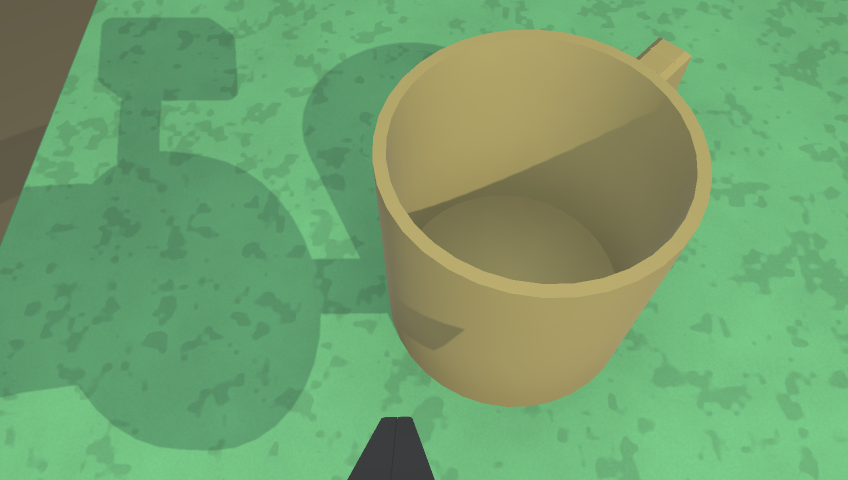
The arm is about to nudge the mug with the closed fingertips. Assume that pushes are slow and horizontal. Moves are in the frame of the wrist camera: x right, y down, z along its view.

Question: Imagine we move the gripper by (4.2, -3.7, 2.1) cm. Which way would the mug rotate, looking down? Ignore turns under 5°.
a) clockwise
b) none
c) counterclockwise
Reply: c
